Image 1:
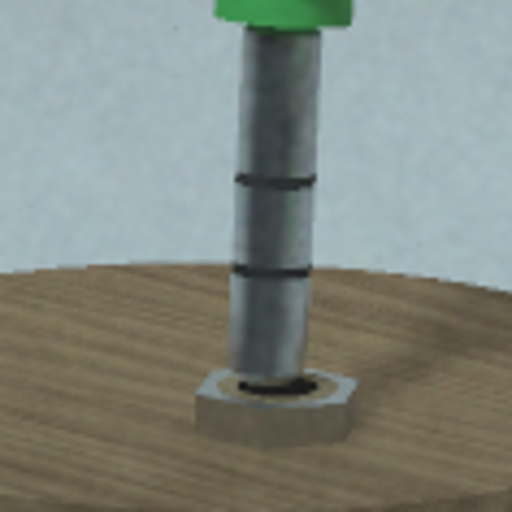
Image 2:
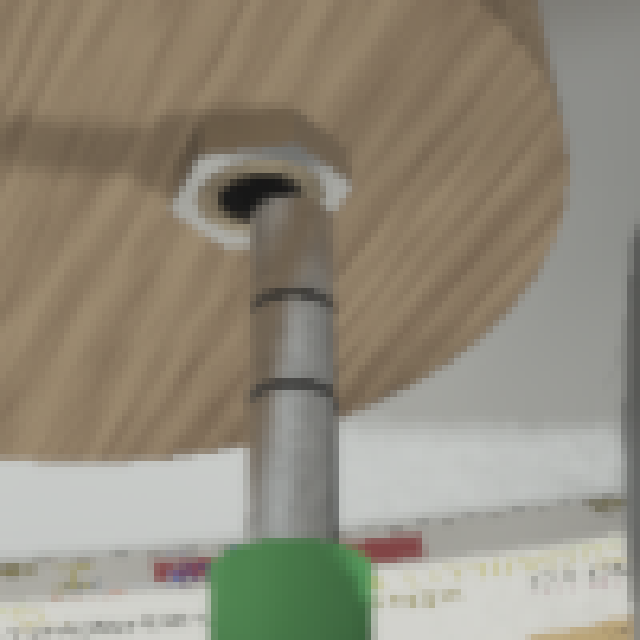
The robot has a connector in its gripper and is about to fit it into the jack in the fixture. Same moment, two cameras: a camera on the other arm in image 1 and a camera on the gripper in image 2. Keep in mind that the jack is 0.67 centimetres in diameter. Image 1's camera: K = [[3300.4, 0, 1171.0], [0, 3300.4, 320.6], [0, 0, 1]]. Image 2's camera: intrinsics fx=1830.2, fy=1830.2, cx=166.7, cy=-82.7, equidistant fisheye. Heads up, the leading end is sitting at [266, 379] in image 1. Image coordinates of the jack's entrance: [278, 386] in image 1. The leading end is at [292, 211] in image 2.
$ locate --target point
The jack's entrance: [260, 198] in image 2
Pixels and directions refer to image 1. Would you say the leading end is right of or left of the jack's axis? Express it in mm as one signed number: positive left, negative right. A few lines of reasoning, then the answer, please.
Leading end at [266, 379], jack at [278, 386]
Gap along the axis ≈ 1.2 mm
Pushed straight in, it lands at [265, 393]
Its miss has a component of 12.2 px left
Scale that way ≈ 12.41 px/mm
Offset = 12.2 / 12.41 = 1.0 mm
So: 1.0
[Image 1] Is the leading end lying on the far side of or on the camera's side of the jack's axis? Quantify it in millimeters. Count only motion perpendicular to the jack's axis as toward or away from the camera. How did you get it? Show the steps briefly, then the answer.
Image 1: leading end at [266, 379], jack at [278, 386]
Image 2: leading end at [292, 211], jack at [260, 198]
Let g be the gap along the axis, d the offset away from image 1's camera, and s the offset to the right in image 1
s ≈ -1.0 mm
In image 1 it looks 0.6 mm out along the axis: 0.96 g + 0.28 d = 0.6
In image 2 it looks 2.4 mm across the axis (right is positive): -0.96 d - 0.28 s = 2.4
Solving: g = 1.3 mm, d = -2.2 mm
So: 2.2 mm to the camera's side
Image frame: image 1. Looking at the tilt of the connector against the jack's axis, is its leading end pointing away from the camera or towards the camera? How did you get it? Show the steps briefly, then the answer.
Leading end at [266, 379]
30 mm back along its center line: [283, 20]
If it were straight, that would be at [274, 22]
The difference has a component of 3.9 px away from the camera
At about 2.12 px/mm, that's 3.9 / 2.12 = 1.8 mm
Its rear end leans asin(1.8 / 30) = 3° that way, so its leading end points towards the camera
So: towards
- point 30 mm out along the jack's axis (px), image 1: [286, 33]
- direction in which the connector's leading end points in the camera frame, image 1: [-0.10, 0.98, 0.18]
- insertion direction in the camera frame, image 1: [-0.09, 0.97, 0.24]
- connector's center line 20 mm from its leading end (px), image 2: [292, 442]
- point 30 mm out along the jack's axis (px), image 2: [284, 556]
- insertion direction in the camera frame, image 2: [-0.02, -0.71, 0.71]
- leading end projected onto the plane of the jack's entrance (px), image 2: [291, 198]
